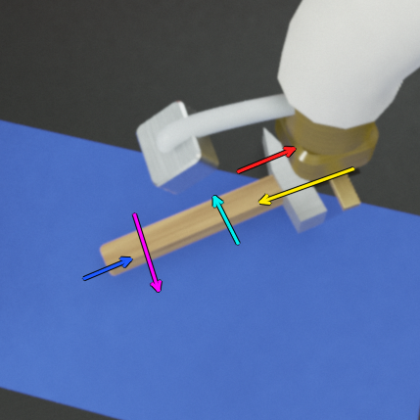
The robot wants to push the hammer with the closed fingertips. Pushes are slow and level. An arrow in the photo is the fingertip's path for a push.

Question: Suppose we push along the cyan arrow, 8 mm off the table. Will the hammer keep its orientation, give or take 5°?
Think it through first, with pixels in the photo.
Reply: The push goes from (237, 243) to (214, 197).
In the photo, it goes mostly up.
The center of mass is at (282, 189).
The push's line passes left of the center of mass.
Pushing up, left of the center of mass, turns it clockwise.
Answer: No.
